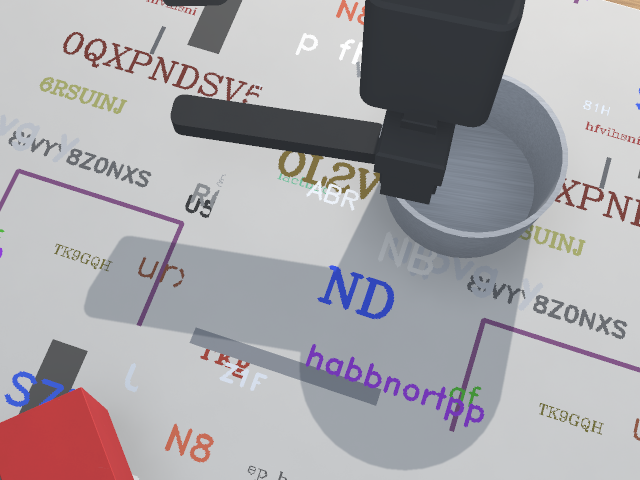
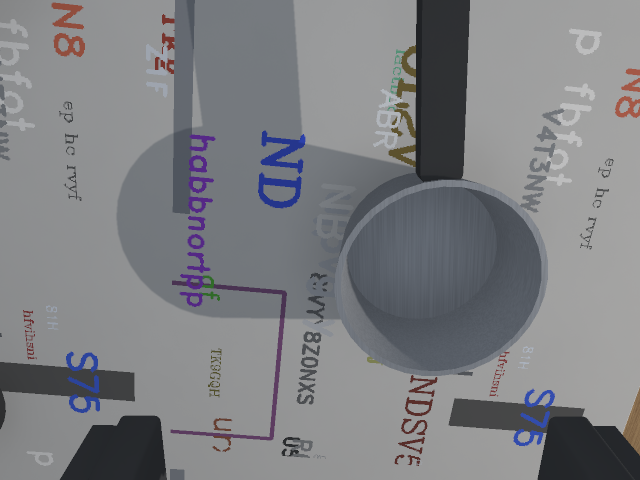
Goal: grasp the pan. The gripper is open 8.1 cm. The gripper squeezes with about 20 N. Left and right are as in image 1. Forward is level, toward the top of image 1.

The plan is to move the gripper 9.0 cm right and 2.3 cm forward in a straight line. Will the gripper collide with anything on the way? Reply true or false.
false
